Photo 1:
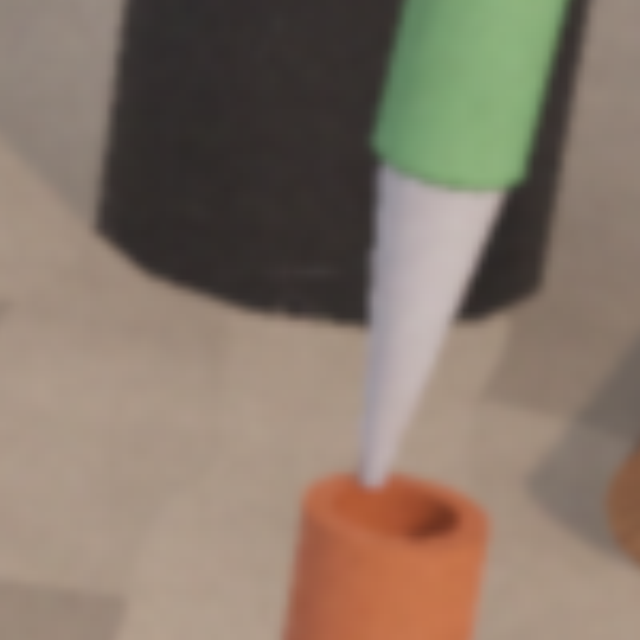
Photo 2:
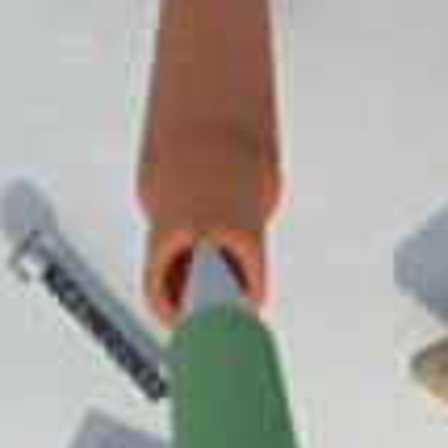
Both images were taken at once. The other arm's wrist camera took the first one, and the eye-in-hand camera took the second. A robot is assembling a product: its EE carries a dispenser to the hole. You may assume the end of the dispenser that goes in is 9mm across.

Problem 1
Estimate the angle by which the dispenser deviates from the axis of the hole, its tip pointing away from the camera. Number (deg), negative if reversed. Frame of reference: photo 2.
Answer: -0.5
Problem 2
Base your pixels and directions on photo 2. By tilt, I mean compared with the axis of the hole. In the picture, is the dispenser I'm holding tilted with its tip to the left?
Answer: Yes
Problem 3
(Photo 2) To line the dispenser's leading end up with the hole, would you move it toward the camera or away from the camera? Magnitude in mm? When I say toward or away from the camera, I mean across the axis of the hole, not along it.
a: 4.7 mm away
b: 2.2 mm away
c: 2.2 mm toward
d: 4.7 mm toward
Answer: a
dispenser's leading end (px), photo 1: (370, 481)
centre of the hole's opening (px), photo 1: (396, 511)
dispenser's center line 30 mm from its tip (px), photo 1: (459, 110)
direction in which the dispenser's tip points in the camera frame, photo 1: [-0.14, 0.92, 0.35]
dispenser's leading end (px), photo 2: (204, 244)
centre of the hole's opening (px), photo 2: (204, 283)
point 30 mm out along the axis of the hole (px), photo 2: (200, 414)
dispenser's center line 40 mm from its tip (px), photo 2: (231, 426)
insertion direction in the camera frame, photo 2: [0.06, -0.30, 0.95]
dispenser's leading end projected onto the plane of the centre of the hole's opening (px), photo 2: (204, 243)
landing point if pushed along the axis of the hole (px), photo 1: (369, 484)
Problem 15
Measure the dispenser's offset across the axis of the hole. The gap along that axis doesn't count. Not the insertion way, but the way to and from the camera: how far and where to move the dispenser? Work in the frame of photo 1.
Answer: 4.1 mm closer to the camera
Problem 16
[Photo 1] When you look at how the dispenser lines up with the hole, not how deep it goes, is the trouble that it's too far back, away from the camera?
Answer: Yes
